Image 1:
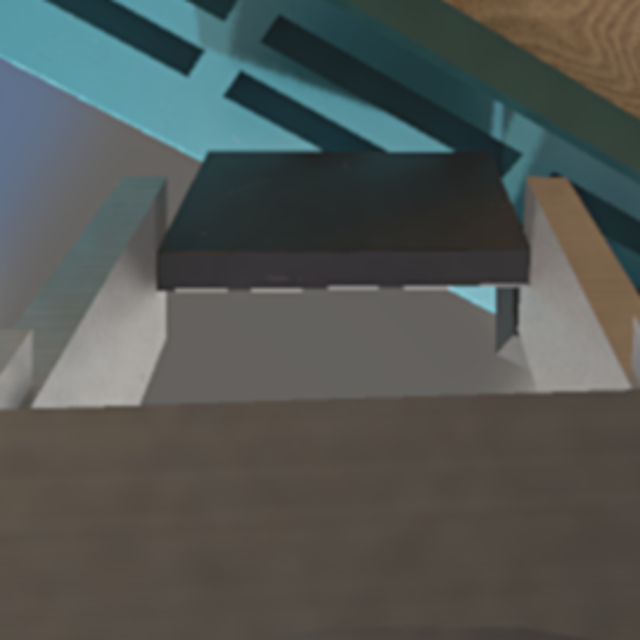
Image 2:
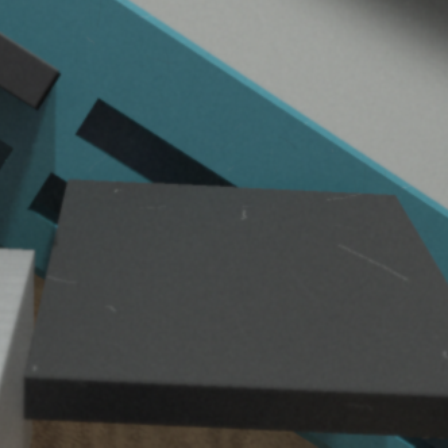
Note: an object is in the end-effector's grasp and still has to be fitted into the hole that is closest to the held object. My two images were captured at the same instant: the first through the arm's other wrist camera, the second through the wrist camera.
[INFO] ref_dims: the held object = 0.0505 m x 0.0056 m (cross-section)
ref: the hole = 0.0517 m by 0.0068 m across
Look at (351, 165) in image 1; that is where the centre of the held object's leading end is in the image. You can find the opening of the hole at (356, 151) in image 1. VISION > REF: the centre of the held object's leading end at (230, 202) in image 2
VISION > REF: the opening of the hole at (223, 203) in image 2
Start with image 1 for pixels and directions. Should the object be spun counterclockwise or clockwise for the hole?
Clockwise
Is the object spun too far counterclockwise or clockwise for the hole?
Counterclockwise
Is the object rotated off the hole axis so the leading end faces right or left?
Left
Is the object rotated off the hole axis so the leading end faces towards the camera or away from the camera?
Away
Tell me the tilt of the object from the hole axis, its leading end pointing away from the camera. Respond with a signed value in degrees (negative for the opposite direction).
20
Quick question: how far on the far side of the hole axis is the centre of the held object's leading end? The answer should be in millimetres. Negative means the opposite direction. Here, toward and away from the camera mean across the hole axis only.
0.6
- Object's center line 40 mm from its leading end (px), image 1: (349, 249)
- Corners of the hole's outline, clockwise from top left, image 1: (240, 69), (482, 202), (462, 226), (222, 96)
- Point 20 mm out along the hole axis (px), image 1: (340, 222)
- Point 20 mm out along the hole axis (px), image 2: (253, 221)
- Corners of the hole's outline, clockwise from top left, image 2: (98, 97), (366, 269), (344, 305), (74, 134)
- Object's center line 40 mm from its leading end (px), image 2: (260, 364)
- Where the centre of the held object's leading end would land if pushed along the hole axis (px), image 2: (225, 199)
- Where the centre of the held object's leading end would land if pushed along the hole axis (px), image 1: (354, 153)
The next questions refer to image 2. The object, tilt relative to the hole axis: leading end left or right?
Right
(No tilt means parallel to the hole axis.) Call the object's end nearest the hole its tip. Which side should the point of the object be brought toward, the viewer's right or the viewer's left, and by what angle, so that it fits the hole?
The viewer's left, 7°
